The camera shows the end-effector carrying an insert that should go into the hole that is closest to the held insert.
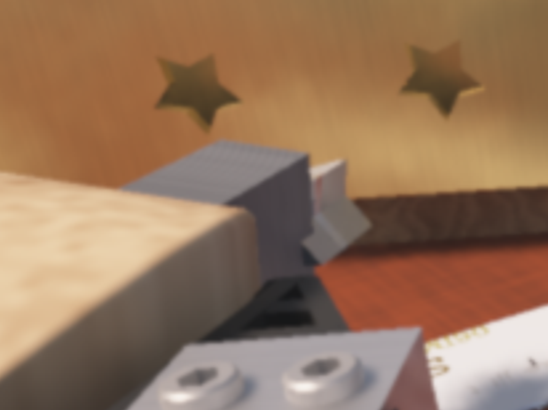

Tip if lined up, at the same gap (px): (341, 187)
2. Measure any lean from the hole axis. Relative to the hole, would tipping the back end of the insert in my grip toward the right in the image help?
Yes
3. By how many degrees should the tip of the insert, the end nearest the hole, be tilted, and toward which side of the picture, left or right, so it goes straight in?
9° to the left
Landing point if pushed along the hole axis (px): (419, 85)
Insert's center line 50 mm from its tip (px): (49, 376)
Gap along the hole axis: 59.0 mm
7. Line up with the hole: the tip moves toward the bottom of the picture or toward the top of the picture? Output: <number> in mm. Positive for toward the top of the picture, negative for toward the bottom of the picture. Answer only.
1.3
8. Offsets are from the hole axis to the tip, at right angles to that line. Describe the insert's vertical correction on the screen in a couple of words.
Move it up
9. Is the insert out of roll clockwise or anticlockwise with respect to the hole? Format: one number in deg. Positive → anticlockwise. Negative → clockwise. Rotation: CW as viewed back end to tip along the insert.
-10
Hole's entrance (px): (438, 77)
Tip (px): (315, 198)
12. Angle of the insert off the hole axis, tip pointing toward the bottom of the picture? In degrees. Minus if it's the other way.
2
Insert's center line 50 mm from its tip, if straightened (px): (137, 390)
